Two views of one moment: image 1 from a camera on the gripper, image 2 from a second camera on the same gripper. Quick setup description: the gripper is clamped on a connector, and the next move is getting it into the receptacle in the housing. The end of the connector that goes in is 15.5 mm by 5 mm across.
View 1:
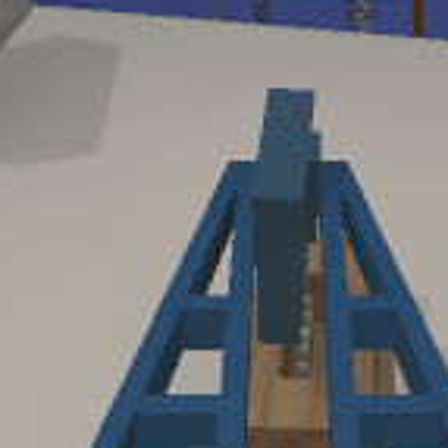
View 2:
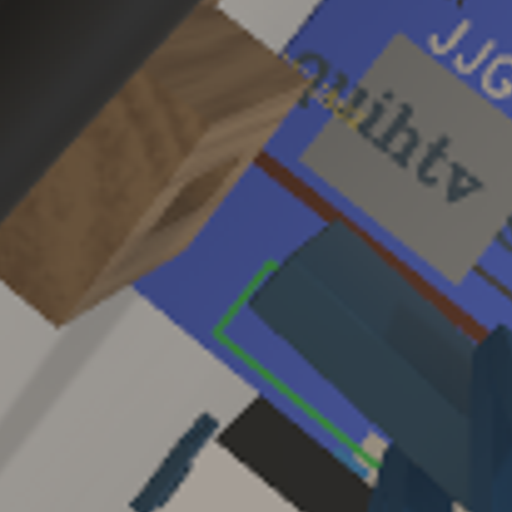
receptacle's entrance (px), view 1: (304,323)
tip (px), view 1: (284,290)
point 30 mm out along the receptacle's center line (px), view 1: (288,148)
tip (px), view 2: (293,258)
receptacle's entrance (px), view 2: (196,194)
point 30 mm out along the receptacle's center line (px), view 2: (508,447)
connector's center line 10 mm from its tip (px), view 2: (393,351)
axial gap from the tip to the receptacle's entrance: 9 mm
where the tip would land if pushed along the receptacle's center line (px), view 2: (199,182)
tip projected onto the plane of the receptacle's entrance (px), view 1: (289,340)

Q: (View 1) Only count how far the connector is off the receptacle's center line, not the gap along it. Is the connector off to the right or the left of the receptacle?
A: It's off to the left.

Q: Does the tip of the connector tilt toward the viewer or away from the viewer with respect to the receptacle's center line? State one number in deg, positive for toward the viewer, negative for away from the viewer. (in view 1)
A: 0

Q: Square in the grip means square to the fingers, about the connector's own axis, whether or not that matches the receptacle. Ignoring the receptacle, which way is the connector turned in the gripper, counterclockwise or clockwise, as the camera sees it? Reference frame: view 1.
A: It's turned clockwise in the gripper.

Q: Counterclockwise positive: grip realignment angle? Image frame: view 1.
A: +6°

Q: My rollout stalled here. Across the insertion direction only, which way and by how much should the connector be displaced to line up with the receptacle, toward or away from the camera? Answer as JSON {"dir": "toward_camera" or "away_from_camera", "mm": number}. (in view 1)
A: {"dir": "away_from_camera", "mm": 2}

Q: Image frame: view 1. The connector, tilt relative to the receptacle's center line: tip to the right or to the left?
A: left

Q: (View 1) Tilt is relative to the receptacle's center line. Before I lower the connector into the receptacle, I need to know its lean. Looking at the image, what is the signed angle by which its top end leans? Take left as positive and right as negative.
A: -4°
